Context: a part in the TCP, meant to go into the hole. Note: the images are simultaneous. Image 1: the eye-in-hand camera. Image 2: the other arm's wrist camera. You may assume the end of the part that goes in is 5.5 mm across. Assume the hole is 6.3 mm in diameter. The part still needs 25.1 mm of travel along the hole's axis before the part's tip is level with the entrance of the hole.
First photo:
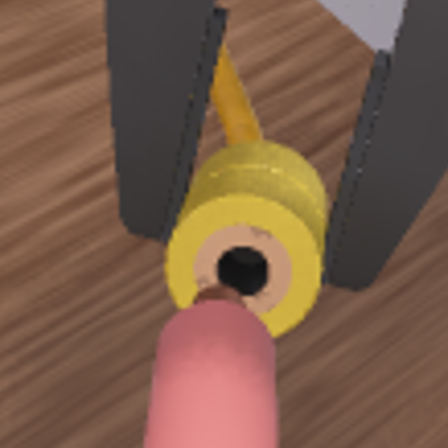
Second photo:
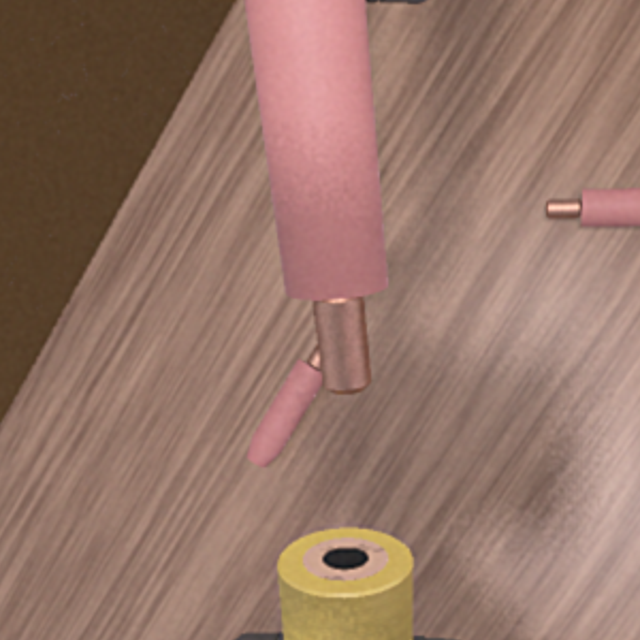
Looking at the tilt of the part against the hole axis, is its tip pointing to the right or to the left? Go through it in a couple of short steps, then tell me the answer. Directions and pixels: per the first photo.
Tip at (218, 307)
20 mm back along its center line: (213, 398)
If it were straight, that would be at (197, 391)
The difference has a component of 17.8 px to the right
At about 11.51 px/mm, that's 17.8 / 11.51 = 1.5 mm
Its back end leans asin(1.5 / 20) = 4° that way, so its tip points to the left
Final answer: Left
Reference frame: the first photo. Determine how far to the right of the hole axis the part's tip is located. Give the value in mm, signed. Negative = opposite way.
-1.6
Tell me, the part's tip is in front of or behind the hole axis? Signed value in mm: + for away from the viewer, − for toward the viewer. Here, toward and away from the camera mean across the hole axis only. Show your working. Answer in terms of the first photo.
The first photo: tip at (218, 307), hole at (242, 271)
The second photo: tip at (348, 389), hole at (345, 558)
Let g be the gap along the axis, d the offset away from the first photo's camera, and s the offset to the right in the first photo
s ≈ -1.6 mm
In the first photo it looks 4.0 mm out along the axis: 0.35 g + 0.94 d + 0.01 s = 4.0
In the second photo it looks 19.0 mm out along the axis: 0.86 g + 0.5 d + 0.06 s = 19.0
Solving: g = 25.2 mm, d = -5.1 mm
Final answer: -5.1
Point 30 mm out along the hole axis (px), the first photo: (218, 377)
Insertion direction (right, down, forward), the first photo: [0.04, -0.37, 0.93]
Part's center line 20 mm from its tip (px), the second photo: (326, 196)
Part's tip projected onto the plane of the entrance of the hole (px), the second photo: (354, 579)
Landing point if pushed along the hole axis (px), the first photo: (239, 226)
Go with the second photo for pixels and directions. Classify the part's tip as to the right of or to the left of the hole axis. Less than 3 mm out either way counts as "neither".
neither
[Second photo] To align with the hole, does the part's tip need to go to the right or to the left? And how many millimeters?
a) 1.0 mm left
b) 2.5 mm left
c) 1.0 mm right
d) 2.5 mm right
a
